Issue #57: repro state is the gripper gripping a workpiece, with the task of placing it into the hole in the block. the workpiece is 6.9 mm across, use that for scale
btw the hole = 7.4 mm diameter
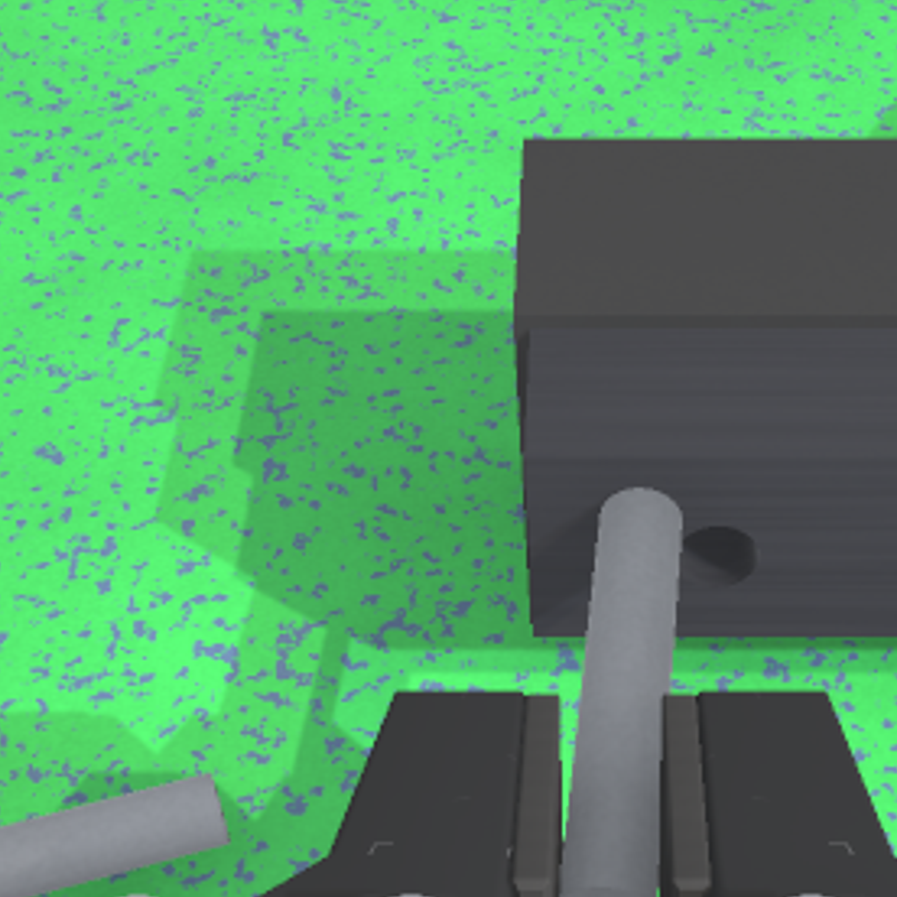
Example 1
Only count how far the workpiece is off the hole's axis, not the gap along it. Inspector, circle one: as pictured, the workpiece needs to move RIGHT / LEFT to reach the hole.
Right
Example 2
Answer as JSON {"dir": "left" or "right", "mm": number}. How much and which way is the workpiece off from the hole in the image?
{"dir": "left", "mm": 6}
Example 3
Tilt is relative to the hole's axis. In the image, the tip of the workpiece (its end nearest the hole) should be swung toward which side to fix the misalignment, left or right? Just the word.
left
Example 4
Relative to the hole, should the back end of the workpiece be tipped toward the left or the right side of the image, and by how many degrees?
Toward the right side, 4.2 degrees
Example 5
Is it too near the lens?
Yes
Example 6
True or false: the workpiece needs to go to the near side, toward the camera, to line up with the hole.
False
